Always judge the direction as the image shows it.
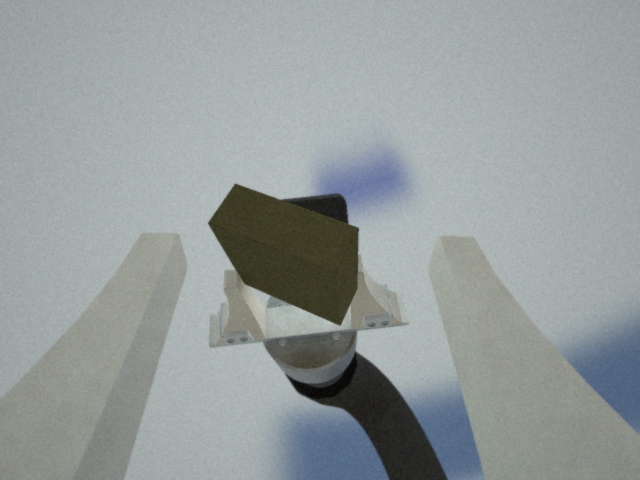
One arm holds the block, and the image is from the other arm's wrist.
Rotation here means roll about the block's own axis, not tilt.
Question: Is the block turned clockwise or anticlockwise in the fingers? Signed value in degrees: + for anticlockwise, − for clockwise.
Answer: -30.9
